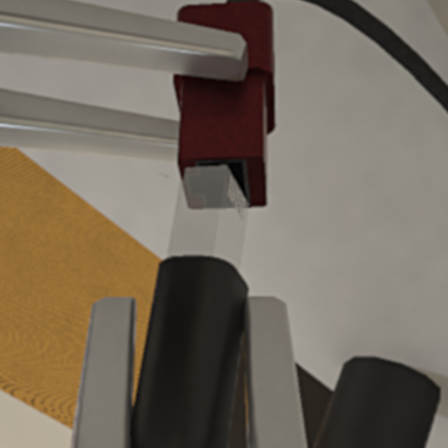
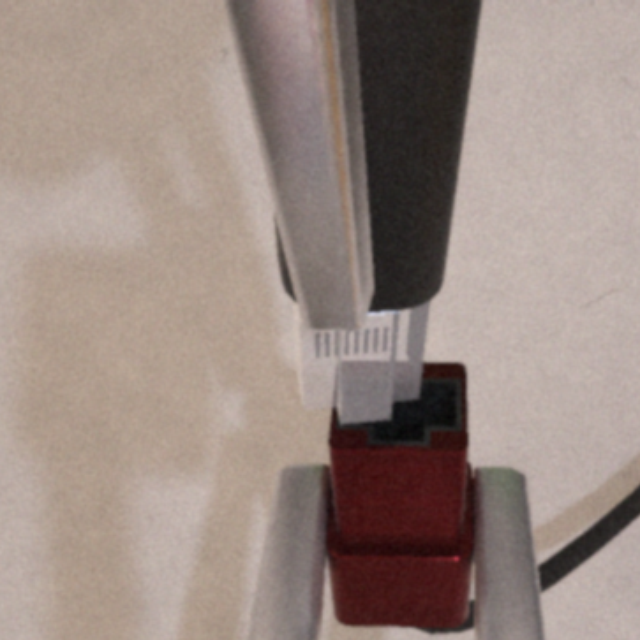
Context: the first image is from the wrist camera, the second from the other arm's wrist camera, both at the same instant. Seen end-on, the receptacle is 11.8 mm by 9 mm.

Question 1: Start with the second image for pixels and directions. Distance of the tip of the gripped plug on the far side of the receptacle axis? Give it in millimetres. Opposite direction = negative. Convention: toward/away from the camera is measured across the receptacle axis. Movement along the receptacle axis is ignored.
-0.1

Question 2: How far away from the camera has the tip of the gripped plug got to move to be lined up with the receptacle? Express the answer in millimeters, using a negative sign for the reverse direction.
0.1

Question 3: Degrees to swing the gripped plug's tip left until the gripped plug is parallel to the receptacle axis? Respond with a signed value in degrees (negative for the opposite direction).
-4

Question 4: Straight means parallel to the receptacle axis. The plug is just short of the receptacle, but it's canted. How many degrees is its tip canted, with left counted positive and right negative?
+4°

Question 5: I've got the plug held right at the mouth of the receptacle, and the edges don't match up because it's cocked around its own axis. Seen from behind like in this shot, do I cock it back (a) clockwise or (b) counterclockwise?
a

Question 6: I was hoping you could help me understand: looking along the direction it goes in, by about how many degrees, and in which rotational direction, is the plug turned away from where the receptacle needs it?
13° counterclockwise

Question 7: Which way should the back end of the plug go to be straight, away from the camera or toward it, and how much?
Away from the camera, 7 degrees.

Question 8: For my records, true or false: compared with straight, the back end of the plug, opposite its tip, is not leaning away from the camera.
True
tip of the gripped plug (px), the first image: (218, 185)
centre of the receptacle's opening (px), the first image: (224, 184)
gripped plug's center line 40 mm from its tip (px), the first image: (179, 439)
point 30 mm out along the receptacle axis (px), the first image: (219, 356)
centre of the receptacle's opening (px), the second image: (400, 403)
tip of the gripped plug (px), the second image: (356, 381)
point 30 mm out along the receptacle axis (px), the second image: (396, 125)
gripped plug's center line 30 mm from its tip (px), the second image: (365, 111)
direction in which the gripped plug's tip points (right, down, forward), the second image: [-0.10, 0.53, 0.84]
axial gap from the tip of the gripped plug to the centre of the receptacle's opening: 3.3 mm
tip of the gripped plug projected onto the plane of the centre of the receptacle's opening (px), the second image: (357, 405)
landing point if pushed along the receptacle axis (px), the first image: (219, 168)

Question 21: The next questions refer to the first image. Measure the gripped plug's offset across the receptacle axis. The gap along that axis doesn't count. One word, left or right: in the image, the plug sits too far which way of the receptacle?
left

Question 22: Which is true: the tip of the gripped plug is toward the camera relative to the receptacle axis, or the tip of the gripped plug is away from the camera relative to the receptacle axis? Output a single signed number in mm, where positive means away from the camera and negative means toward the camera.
-4.4

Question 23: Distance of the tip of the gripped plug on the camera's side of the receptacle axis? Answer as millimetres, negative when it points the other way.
4.4
